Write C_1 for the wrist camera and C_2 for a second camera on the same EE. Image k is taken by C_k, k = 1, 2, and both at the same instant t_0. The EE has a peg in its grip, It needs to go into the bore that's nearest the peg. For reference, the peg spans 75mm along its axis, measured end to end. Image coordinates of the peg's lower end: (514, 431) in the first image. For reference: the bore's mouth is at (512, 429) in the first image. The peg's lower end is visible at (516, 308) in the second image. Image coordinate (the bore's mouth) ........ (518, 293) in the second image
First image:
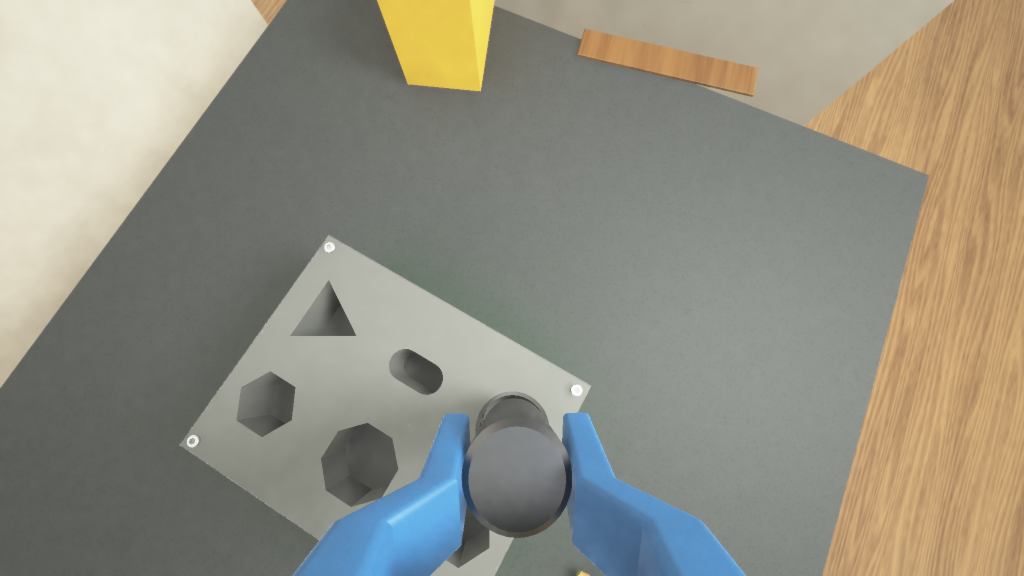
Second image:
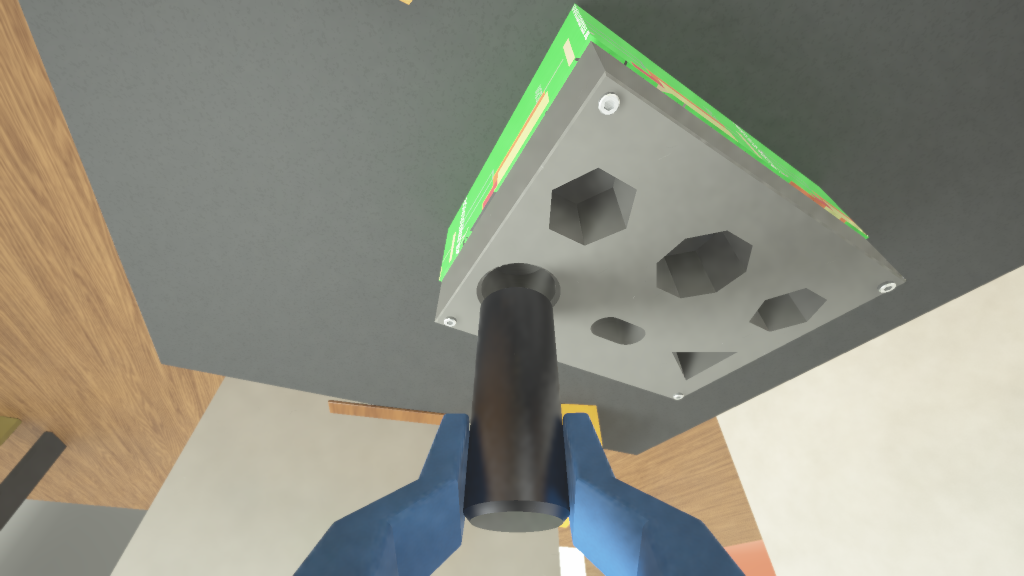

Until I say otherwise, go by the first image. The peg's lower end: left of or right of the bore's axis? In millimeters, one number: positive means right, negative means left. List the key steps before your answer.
Tip at (514, 431), bore at (512, 429)
Gap along the axis ≈ 7.6 mm
Pushed straight in, it lands at (514, 429)
Its miss has a component of 2.0 px right
Scale that way ≈ 2.14 px/mm
Offset = 2.0 / 2.14 = 0.9 mm
=> 0.9
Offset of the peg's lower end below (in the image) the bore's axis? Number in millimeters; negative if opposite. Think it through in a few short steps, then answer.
Tip at (514, 431), bore at (512, 429)
Gap along the axis ≈ 7.6 mm
Pushed straight in, it lands at (514, 429)
Its miss has a component of 0.8 px up in the image
Scale that way ≈ 2.26 px/mm
Offset = 0.8 / 2.26 = 0.4 mm
=> -0.4
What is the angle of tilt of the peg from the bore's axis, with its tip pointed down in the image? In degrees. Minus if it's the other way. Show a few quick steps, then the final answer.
Tip at (514, 431)
50 mm back along its center line: (515, 456)
If it were straight, that would be at (515, 456)
The difference has a component of 0.0 px up in the image
At about 3.36 px/mm, that's 0.0 / 3.36 = 0.0 mm
Its rear end leans asin(0.0 / 50) = 0° that way
=> 0
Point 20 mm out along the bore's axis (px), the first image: (512, 437)
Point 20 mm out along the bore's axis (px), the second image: (519, 332)
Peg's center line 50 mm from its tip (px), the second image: (516, 431)
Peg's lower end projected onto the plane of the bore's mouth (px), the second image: (516, 293)
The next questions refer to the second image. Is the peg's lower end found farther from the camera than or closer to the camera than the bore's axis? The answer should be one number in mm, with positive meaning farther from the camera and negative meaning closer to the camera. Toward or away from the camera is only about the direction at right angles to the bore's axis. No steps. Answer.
0.4
